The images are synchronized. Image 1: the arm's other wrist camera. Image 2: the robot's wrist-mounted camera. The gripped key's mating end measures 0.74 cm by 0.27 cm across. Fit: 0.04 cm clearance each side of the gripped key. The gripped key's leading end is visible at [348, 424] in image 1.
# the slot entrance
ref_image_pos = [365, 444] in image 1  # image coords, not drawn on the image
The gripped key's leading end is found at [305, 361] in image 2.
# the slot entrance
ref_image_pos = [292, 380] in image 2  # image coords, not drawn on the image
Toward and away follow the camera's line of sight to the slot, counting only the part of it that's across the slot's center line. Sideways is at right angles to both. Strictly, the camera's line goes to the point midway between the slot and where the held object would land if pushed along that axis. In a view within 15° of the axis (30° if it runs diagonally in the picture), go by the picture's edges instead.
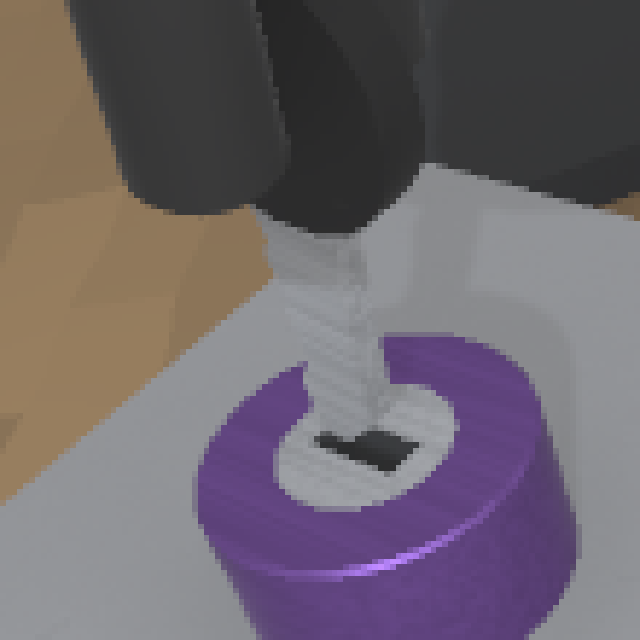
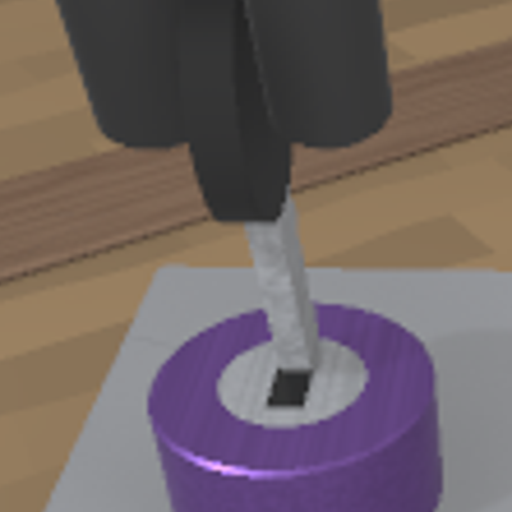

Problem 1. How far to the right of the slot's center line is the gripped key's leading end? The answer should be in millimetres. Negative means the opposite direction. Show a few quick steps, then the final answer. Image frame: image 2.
Tip at [305, 361], slot at [292, 380]
Gap along the axis ≈ 0.4 mm
Pushed straight in, it lands at [306, 365]
Its miss has a component of 15.5 px to the right
Scale that way ≈ 11.1 px/mm
Offset = 15.5 / 11.1 = 1.4 mm
Answer: 1.4

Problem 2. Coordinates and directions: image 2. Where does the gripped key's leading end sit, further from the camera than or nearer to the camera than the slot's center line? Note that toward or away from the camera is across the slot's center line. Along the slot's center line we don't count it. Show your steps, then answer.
Image 2: tip at [305, 361], slot at [292, 380]
Image 1: tip at [348, 424], slot at [365, 444]
Let g be the gap along the axis, d the offset away from image 2's camera, and s the offset to the right in image 2
s ≈ 1.4 mm
In image 2 it looks 1.5 mm out along the axis: 0.8 g + 0.59 d = 1.5
In image 1 it looks -0.6 mm across the axis (right is positive): -0.75 d + 0.66 s = -0.6
Solving: g = 0.4 mm, d = 2.0 mm
Answer: further

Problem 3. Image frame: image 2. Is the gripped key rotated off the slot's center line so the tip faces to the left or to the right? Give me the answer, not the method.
right

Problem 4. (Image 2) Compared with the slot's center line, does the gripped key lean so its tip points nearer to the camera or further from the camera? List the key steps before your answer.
Tip at [305, 361]
30 mm back along its center line: [245, 96]
If it were straight, that would be at [259, 55]
The difference has a component of 32.3 px nearer to the camera
At about 5.59 px/mm, that's 32.3 / 5.59 = 5.8 mm
Its back end leans asin(5.8 / 30) = 11° that way, so its tip points further from the camera
Answer: further
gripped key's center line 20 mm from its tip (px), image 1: [299, 216]
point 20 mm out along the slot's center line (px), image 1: [273, 218]
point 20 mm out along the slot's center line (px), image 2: [261, 186]
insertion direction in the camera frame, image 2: [-0.01, 0.78, 0.63]
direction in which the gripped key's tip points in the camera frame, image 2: [0.00, 0.63, 0.77]
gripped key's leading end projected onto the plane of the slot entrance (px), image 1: [349, 428]

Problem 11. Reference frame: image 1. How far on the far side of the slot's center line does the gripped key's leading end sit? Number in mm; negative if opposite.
2.4

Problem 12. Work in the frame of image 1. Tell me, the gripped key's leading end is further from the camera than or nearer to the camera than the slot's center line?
further
